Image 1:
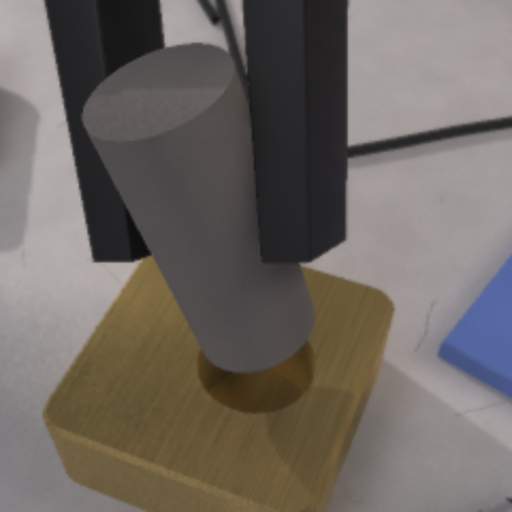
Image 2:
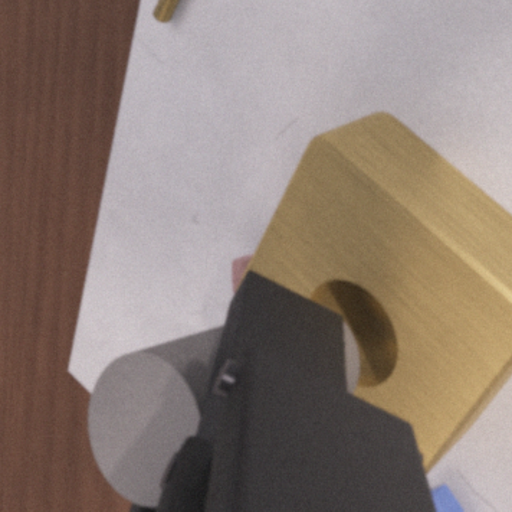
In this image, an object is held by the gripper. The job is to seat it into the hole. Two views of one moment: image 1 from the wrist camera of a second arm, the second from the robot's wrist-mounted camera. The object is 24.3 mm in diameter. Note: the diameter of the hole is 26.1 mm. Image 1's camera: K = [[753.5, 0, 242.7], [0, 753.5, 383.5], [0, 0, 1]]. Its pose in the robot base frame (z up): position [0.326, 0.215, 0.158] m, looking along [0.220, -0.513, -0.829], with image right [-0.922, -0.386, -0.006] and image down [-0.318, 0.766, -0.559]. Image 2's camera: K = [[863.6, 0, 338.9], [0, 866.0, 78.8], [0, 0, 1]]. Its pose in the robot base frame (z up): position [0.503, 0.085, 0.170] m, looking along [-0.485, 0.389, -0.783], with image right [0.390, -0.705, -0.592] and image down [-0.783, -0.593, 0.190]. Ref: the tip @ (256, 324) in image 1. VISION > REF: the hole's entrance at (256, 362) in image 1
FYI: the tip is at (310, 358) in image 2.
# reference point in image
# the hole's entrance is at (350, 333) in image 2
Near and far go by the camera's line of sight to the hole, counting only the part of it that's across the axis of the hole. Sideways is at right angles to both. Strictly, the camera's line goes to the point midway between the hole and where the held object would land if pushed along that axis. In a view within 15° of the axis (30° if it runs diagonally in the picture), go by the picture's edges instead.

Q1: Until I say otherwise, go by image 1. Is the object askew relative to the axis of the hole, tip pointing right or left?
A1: Right
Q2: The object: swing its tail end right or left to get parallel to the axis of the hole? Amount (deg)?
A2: Right, 17 degrees
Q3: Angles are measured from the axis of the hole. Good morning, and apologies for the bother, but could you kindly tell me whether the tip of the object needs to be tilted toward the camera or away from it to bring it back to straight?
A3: Away
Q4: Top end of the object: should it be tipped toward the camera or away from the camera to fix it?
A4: toward
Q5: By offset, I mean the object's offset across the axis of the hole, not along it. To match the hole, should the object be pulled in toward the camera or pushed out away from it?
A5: Pushed out
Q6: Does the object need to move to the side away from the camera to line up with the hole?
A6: Yes
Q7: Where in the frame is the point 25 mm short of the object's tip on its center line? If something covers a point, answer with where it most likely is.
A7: (217, 232)
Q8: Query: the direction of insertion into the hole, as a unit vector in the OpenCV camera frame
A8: [0.01, 0.56, 0.83]
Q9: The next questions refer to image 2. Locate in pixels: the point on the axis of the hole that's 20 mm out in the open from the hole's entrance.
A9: (295, 373)
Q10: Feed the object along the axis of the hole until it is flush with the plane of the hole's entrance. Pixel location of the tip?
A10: (348, 331)
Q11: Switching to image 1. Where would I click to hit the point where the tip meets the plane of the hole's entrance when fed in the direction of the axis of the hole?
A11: (255, 365)
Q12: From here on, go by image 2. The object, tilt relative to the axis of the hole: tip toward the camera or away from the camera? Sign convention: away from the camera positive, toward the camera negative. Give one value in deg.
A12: 16
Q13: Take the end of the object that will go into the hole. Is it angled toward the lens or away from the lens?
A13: Away from the lens
